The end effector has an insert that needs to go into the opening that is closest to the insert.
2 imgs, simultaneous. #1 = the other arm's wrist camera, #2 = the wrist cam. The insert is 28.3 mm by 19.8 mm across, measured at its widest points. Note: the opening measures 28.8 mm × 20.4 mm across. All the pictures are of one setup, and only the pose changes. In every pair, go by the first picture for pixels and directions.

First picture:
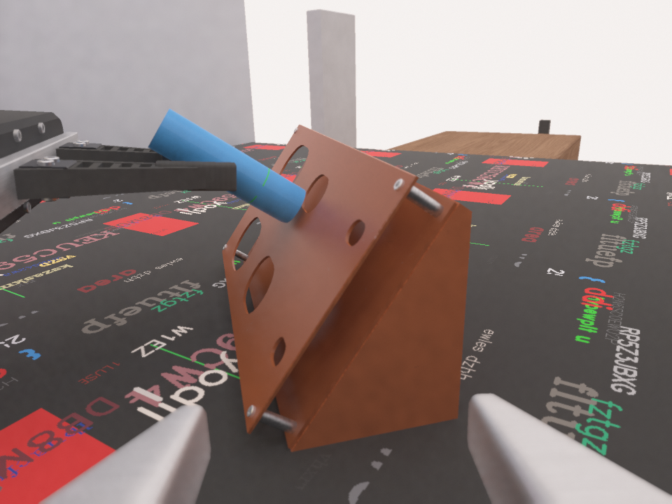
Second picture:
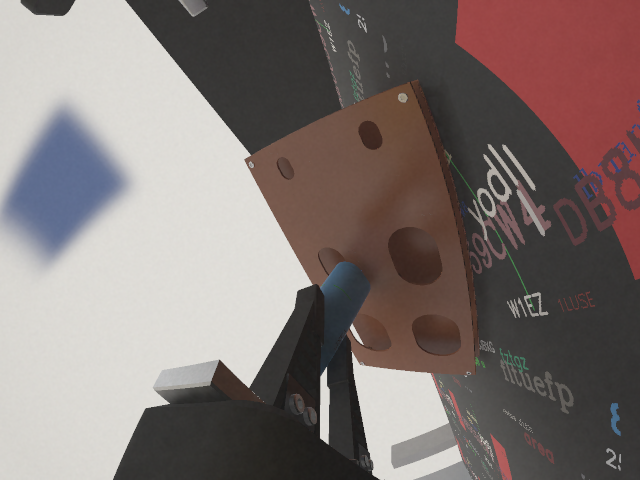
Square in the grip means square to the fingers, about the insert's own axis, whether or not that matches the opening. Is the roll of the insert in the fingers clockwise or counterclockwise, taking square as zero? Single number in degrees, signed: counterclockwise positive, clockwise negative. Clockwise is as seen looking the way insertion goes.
13.0
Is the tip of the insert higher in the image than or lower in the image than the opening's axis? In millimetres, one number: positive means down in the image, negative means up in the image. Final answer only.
11.5
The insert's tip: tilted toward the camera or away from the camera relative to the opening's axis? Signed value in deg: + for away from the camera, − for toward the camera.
1.0
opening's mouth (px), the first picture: (314, 193)
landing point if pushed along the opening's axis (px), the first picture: (298, 209)

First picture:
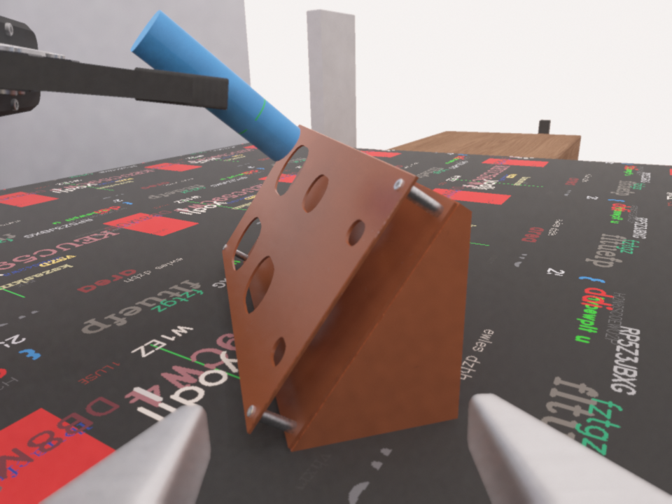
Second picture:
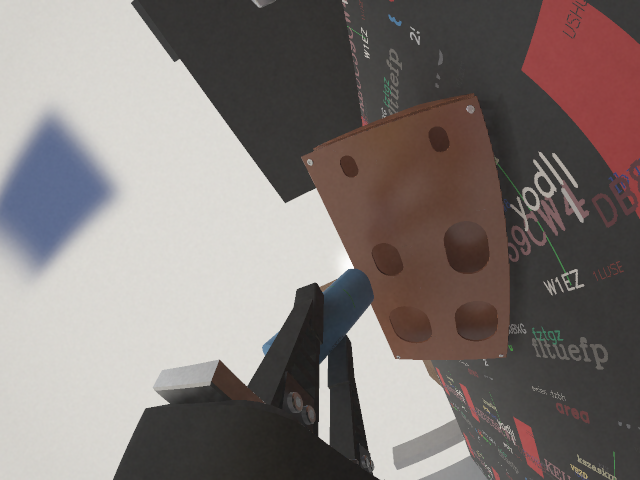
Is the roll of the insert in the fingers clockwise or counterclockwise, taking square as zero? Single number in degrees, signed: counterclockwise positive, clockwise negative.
0.6
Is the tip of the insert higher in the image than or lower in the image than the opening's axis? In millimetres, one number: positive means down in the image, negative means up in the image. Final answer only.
-13.1
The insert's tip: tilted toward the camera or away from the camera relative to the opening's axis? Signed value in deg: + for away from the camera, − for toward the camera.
10.5
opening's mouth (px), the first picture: (314, 193)
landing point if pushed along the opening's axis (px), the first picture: (328, 171)

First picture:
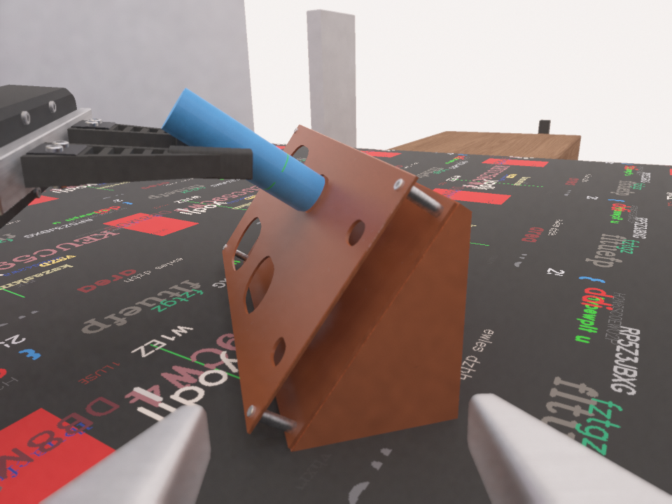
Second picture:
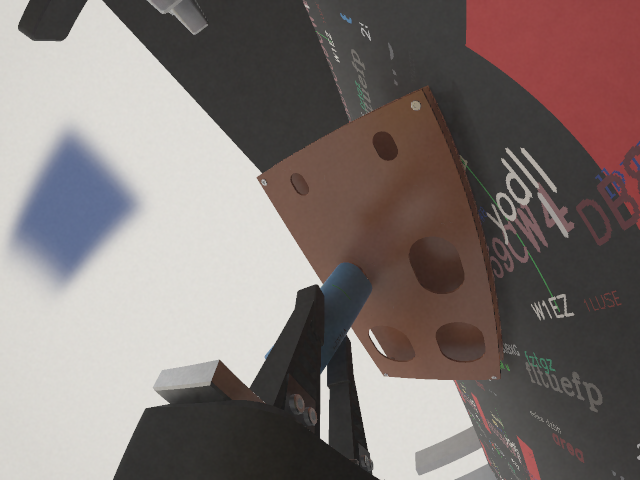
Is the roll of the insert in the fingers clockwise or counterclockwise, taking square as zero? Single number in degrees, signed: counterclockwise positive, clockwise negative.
18.7
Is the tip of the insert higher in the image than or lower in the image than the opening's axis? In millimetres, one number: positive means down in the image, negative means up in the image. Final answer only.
1.7
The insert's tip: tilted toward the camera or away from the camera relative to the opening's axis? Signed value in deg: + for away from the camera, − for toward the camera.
2.2
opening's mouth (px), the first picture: (314, 193)
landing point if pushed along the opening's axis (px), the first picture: (313, 196)

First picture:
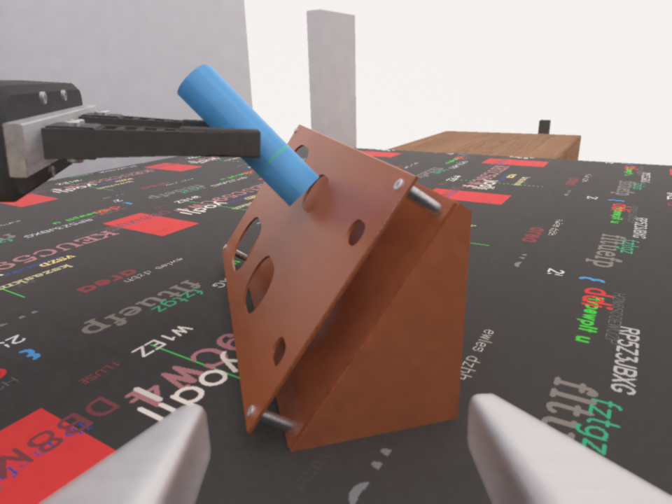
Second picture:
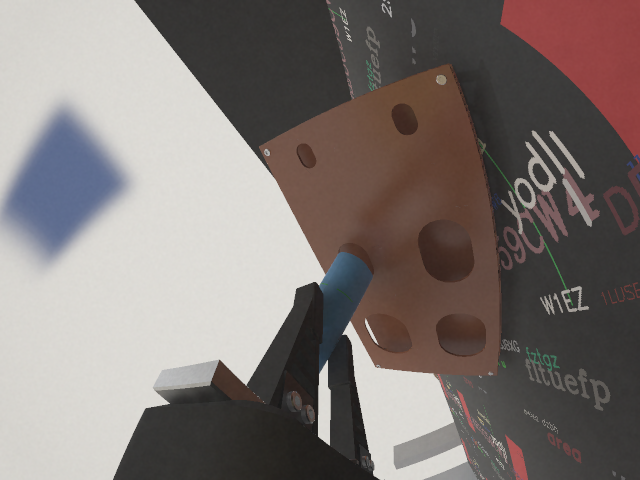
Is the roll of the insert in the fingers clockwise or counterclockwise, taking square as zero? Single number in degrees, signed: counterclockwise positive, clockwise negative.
-8.7
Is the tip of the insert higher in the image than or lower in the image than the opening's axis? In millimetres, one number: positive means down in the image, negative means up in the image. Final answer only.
1.9
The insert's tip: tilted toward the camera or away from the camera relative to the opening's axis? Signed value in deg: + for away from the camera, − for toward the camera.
-15.6
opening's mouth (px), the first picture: (314, 193)
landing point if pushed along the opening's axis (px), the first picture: (312, 196)

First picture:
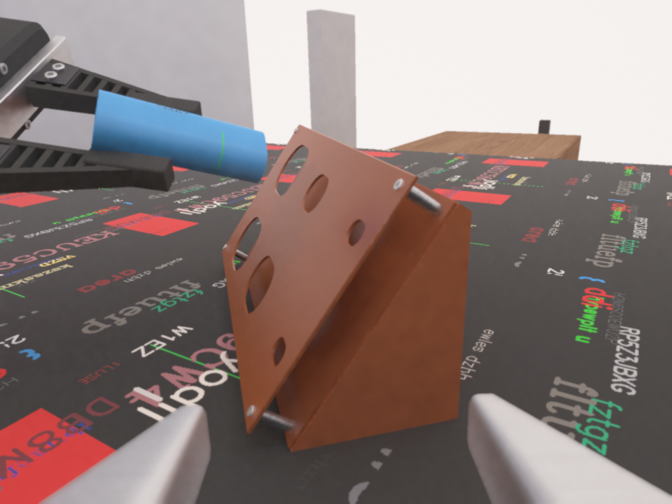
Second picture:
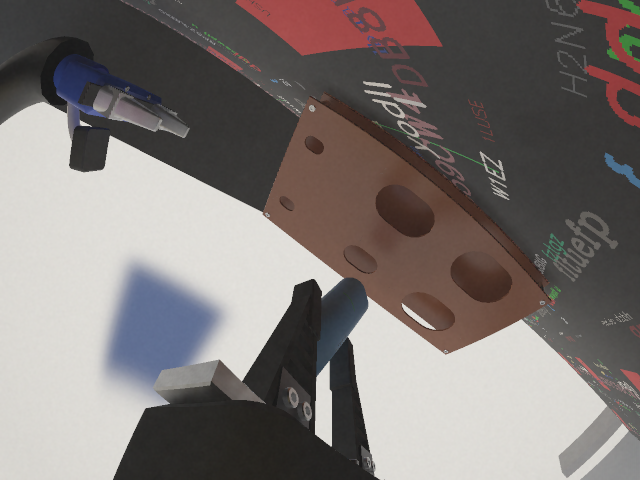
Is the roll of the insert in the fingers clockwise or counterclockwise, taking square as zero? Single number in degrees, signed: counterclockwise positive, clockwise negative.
-0.2
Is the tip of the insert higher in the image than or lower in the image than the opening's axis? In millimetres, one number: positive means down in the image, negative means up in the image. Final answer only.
-0.7
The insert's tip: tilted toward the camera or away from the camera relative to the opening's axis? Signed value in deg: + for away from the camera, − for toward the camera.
9.5
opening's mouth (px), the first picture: (314, 193)
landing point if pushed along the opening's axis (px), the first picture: (311, 189)
